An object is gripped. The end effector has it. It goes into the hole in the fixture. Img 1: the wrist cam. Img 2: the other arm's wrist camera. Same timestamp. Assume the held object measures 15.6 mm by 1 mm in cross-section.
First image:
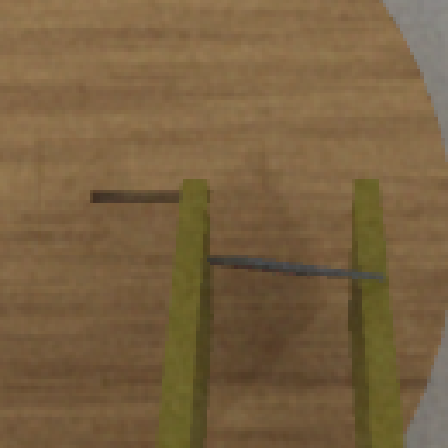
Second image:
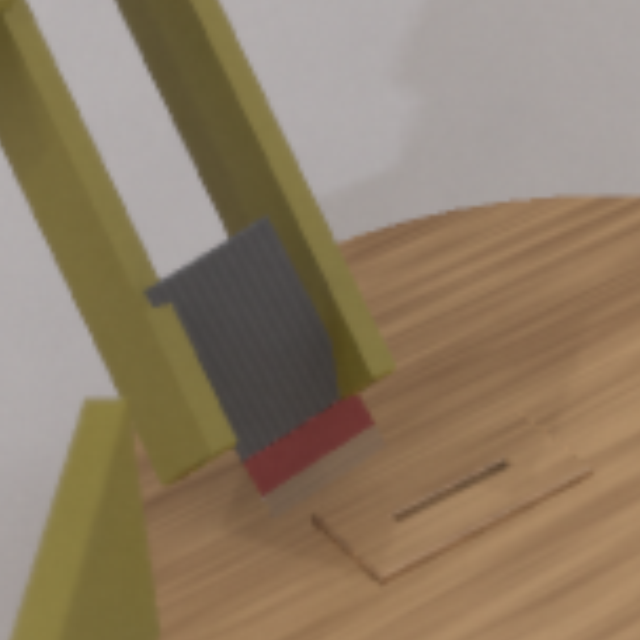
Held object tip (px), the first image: (234, 264)
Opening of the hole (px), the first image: (150, 196)
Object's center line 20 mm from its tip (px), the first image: (273, 266)
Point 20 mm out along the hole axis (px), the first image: (135, 193)
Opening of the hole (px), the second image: (452, 489)
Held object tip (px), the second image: (329, 480)
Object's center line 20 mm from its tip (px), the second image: (266, 365)
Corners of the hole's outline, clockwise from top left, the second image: (391, 514), (504, 457), (511, 463), (398, 521)
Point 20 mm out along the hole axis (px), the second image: (432, 350)
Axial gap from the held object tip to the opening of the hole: 2.2 mm
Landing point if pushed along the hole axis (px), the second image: (332, 494)
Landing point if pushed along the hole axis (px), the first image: (234, 264)
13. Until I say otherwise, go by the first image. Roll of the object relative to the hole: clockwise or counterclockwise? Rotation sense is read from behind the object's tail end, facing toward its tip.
Clockwise
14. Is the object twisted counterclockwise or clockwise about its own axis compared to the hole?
Clockwise
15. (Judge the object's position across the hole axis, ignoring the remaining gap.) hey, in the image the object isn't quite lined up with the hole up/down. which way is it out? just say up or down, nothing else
down
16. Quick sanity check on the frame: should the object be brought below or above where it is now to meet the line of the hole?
Above
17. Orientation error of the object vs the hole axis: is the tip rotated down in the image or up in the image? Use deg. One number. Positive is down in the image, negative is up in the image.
1
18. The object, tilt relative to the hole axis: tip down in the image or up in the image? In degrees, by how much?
1° down
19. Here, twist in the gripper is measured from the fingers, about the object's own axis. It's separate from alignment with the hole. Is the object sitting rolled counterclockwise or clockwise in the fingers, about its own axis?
Clockwise
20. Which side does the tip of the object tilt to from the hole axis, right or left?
Left
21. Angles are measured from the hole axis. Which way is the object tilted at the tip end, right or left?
Left
